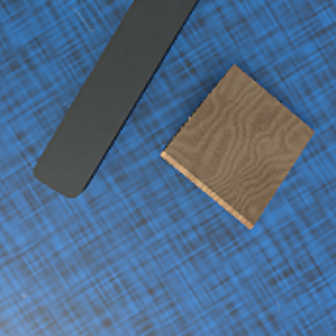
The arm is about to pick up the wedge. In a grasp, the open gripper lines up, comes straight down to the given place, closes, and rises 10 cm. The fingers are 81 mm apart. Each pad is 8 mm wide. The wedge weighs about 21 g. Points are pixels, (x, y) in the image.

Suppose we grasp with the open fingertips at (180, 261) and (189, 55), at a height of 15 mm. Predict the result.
It slips out as the fingers close.
